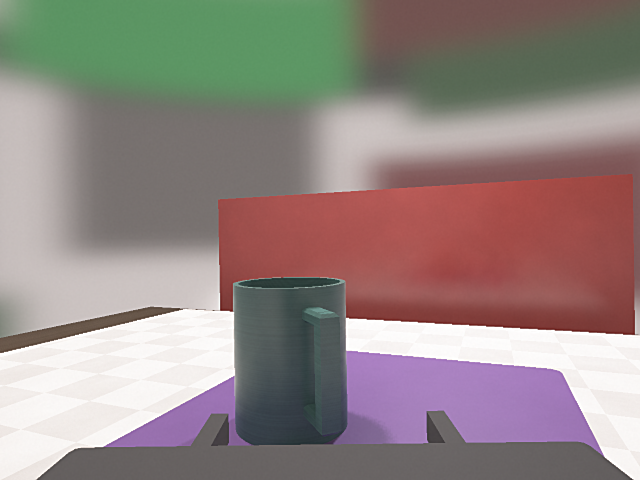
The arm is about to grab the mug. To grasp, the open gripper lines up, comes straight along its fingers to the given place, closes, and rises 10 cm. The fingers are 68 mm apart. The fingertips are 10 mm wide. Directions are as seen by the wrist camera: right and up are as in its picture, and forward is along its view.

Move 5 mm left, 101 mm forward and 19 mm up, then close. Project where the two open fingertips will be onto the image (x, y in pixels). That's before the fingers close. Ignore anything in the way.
(257, 317) and (373, 316)

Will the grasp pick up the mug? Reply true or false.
true

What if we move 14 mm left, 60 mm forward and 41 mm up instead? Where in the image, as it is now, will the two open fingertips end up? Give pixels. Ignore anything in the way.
(227, 288) and (366, 285)

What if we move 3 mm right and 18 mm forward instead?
(248, 406) and (423, 403)

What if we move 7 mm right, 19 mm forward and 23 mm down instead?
(257, 464) and (431, 462)

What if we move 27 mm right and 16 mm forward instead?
(308, 408) and (485, 405)

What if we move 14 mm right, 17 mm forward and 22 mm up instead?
(274, 351) and (451, 348)
